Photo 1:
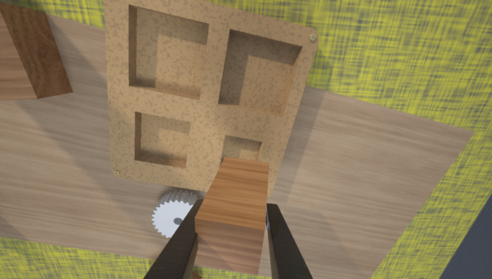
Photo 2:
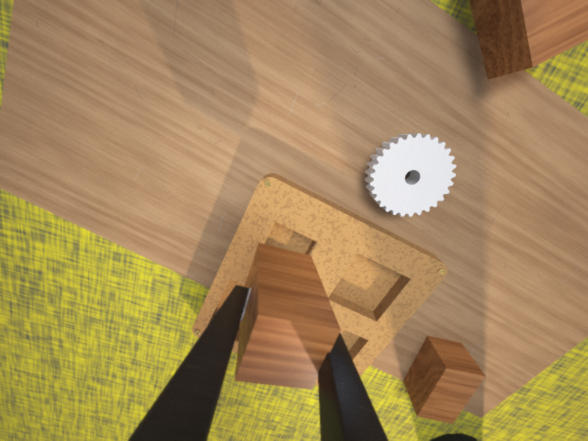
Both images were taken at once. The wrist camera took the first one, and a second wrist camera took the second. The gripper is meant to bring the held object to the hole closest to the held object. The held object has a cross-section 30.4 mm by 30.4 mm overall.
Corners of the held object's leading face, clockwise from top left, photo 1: (224, 156), (269, 162), (264, 198), (223, 192)

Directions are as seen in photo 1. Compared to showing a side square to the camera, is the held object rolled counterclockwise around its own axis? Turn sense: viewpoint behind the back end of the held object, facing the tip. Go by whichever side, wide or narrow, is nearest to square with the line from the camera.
Yes
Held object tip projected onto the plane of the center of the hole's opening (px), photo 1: (244, 157)

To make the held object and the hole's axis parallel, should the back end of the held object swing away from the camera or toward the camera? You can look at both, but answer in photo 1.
Toward
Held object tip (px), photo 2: (277, 272)

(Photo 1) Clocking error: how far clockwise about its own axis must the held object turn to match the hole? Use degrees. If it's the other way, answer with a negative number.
8

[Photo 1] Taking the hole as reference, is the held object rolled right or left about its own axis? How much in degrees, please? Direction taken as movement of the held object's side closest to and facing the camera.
Left, 8 degrees
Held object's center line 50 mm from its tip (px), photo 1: (230, 238)
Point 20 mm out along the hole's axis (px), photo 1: (240, 167)
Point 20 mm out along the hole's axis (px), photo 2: (283, 265)
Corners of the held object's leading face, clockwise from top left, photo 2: (258, 242), (311, 255), (293, 299), (243, 289)
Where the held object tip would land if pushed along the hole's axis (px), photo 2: (282, 247)
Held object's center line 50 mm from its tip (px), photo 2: (285, 344)
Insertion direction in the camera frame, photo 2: [0.04, -0.34, 0.94]
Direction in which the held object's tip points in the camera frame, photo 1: [0.14, -0.40, 0.91]
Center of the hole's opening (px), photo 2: (286, 250)

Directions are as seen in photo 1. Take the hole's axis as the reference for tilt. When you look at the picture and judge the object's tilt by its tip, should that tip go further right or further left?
The tip should go further left.

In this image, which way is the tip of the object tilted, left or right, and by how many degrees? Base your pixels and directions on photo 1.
Right, 10 degrees
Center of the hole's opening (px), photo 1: (240, 155)
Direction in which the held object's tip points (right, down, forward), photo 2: [-0.13, -0.35, 0.93]
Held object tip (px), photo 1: (245, 178)
